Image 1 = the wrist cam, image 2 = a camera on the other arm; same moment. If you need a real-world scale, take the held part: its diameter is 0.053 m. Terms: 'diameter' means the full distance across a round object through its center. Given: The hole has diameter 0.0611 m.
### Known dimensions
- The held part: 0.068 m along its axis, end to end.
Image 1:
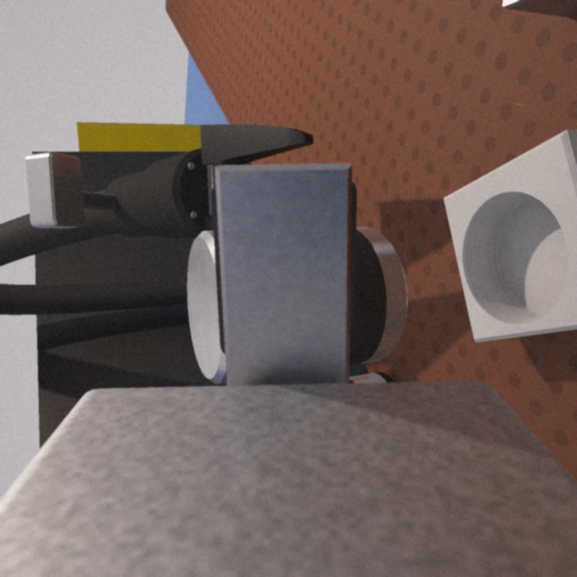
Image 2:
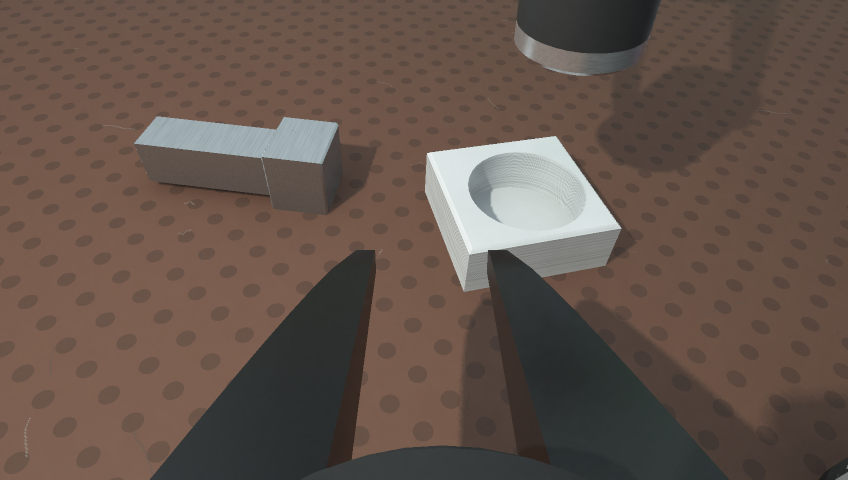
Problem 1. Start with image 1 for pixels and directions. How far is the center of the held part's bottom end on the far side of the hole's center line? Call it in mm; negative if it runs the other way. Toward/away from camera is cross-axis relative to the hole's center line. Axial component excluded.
-2
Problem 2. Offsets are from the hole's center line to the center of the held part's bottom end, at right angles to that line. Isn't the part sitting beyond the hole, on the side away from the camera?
No
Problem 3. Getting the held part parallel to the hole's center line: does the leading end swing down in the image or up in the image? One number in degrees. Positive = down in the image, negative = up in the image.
-2
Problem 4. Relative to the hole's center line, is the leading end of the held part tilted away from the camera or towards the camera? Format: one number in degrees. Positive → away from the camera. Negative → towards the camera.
1
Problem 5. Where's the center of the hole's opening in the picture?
x=508, y=258
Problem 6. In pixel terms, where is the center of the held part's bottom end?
x=370, y=294
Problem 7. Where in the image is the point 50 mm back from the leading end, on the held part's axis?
x=251, y=303
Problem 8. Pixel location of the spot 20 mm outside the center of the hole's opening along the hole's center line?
x=474, y=262
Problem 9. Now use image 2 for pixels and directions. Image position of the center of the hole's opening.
x=526, y=188
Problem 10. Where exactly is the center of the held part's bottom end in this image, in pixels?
x=577, y=46
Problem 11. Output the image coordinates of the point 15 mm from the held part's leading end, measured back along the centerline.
x=585, y=10
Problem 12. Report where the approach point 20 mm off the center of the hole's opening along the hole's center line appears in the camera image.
x=534, y=157
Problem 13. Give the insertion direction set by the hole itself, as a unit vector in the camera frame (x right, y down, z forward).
[-0.04, 0.69, 0.73]
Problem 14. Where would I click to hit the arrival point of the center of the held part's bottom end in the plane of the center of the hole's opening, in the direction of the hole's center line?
x=541, y=185
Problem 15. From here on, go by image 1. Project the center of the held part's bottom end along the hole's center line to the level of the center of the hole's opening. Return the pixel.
x=514, y=276
